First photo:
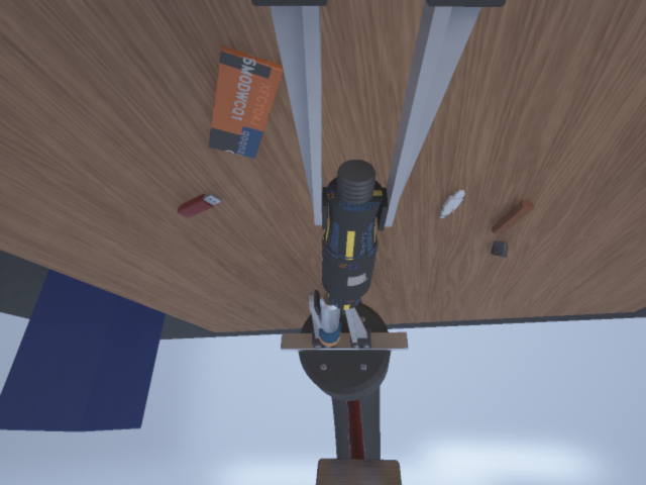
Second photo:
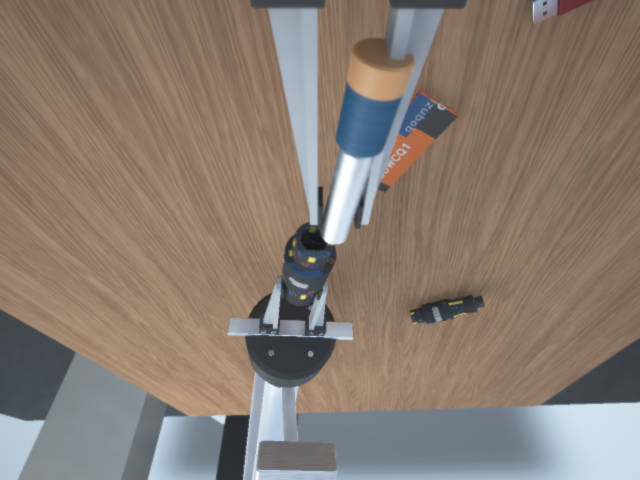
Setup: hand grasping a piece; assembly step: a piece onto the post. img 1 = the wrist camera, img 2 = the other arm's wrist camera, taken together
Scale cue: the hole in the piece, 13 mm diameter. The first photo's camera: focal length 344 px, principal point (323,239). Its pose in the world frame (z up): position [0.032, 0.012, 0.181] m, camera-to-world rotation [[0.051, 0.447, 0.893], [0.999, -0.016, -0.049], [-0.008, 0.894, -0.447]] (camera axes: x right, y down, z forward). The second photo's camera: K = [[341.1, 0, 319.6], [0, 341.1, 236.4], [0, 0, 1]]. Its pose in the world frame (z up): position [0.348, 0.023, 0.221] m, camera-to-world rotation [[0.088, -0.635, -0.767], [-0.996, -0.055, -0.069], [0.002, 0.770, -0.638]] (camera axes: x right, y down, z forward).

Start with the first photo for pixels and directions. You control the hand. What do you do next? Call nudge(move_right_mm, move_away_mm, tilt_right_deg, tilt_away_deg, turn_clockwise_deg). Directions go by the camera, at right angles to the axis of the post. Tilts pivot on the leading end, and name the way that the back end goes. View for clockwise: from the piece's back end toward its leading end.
nudge(-8.0, -1.0, 0, -10, 0)
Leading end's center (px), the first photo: (344,295)
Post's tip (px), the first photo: (330,298)
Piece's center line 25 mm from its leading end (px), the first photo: (347,270)
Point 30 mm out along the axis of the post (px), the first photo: (331,277)
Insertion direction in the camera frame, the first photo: [0.01, 0.51, 0.86]
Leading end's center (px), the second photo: (314,239)
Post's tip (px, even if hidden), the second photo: (333,234)
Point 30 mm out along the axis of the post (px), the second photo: (324,268)
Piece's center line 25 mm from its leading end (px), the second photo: (308,259)
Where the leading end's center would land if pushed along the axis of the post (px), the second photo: (316,232)
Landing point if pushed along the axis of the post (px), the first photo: (344,298)
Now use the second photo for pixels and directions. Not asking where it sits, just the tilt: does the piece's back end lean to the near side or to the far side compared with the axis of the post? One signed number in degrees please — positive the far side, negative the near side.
9
